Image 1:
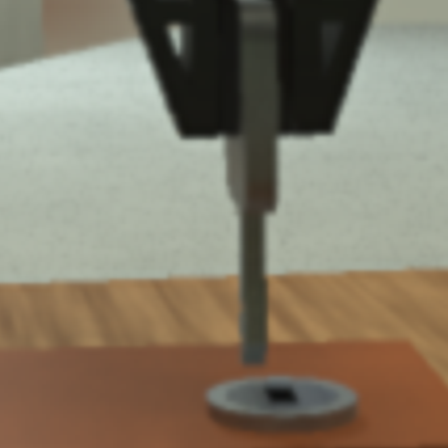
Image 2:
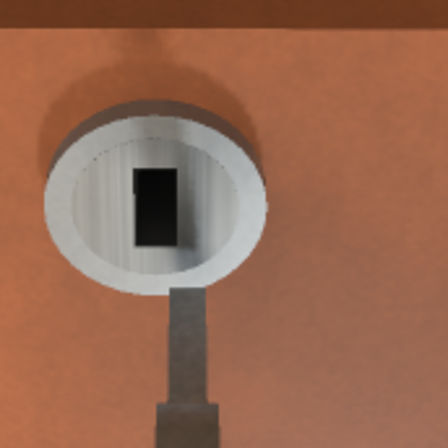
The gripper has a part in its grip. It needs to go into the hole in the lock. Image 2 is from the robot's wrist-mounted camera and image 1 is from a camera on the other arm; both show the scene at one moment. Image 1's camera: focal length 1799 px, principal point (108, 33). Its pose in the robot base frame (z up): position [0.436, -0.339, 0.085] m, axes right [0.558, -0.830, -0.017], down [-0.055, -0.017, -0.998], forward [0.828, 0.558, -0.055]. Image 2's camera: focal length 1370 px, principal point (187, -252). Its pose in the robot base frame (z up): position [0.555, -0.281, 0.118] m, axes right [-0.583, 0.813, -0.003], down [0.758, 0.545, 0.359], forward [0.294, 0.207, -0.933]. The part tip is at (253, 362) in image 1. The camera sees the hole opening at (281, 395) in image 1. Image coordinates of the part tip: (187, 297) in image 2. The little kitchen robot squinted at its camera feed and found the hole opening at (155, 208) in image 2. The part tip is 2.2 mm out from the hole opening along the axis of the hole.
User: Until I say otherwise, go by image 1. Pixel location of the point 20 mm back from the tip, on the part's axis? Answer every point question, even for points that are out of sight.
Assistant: (250, 192)
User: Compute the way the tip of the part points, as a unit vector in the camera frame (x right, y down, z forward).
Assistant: [0.02, 1.00, 0.06]
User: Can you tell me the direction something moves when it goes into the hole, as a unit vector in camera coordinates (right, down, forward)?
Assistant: [0.02, 1.00, 0.06]
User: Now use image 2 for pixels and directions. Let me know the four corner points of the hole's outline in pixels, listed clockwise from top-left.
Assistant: (133, 168), (176, 168), (177, 247), (134, 247)
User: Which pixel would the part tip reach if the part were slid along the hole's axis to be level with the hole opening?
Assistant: (187, 277)
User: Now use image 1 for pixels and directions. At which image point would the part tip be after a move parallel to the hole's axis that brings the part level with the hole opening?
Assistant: (253, 381)
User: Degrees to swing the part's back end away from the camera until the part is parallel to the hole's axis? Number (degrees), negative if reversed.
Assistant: 0
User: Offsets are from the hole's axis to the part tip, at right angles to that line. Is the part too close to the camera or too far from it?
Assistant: Too far
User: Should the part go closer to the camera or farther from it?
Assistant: Closer
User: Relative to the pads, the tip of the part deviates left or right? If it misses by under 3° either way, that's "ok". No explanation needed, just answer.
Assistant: ok
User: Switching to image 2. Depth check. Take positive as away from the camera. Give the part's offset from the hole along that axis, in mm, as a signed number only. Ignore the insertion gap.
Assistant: +7
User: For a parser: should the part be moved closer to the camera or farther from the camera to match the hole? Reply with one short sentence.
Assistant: It should be moved closer to the camera.
